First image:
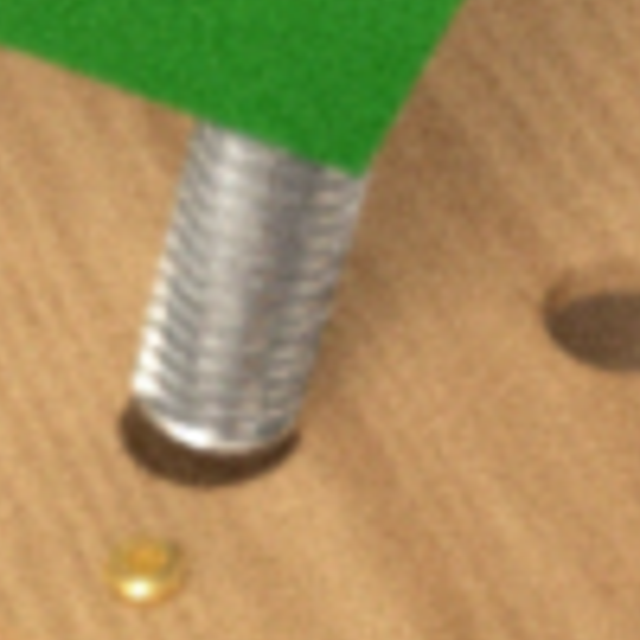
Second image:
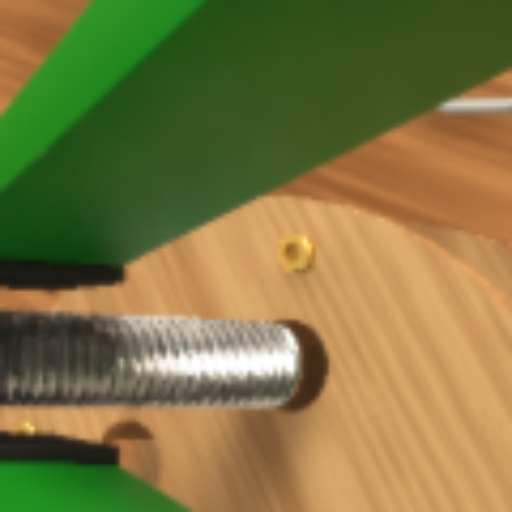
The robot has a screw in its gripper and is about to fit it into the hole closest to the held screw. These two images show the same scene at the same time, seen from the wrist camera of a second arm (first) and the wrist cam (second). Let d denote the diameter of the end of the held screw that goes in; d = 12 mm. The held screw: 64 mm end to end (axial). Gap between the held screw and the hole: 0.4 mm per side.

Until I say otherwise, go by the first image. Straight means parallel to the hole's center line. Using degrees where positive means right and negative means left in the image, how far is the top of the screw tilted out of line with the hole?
13°

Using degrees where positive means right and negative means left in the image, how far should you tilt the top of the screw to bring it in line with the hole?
-13°

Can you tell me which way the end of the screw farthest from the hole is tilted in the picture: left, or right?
Right
